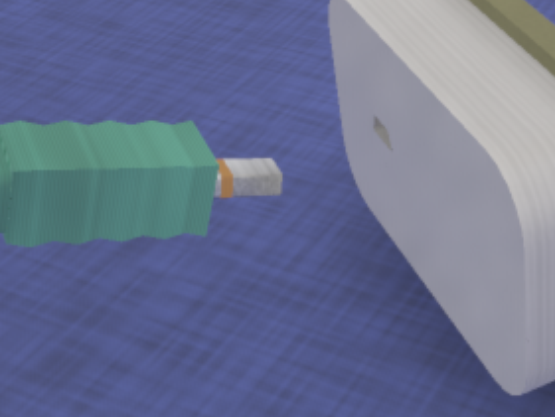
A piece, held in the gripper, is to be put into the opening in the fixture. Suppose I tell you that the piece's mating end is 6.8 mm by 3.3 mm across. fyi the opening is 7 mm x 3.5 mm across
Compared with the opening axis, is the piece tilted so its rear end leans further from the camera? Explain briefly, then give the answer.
If it were straight, the piece would be seen about 79° from end-on
It's seen about 67° from end-on
Its rear end leans 79 - 67 = 12° nearer to the camera, so its leading end points further from the camera
=> no
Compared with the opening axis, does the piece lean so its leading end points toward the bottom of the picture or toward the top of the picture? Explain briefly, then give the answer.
Leading end at (274,175)
30 mm back along its center line: (62,181)
If it were straight, that would be at (67,241)
The difference has a component of 57.6 px toward the top of the picture
At about 7.4 px/mm, that's 57.6 / 7.4 = 7.8 mm
Its rear end leans asin(7.8 / 30) = 15° that way, so its leading end points toward the bottom of the picture
=> down
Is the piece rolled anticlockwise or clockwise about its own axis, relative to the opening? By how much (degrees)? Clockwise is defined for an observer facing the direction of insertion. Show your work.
Across its leading end, its midline runs from (272,184) to (276,165)
Matched to the opening, that would run from (272,184) to (276,165)
So it's rolled about 0°
=> 0°
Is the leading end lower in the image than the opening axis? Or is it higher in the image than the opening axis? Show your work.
Leading end at (274,175), opening at (381,131)
Gap along the axis ≈ 18.0 mm
Pushed straight in, it lands at (386,139)
Its miss has a component of 8.4 px toward the bottom of the picture
Scale that way ≈ 6.48 px/mm
Offset = 8.4 / 6.48 = 1.3 mm
=> lower
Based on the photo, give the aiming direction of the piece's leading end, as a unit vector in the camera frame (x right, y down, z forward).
[0.83, -0.02, 0.56]
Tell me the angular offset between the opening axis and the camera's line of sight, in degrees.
73°
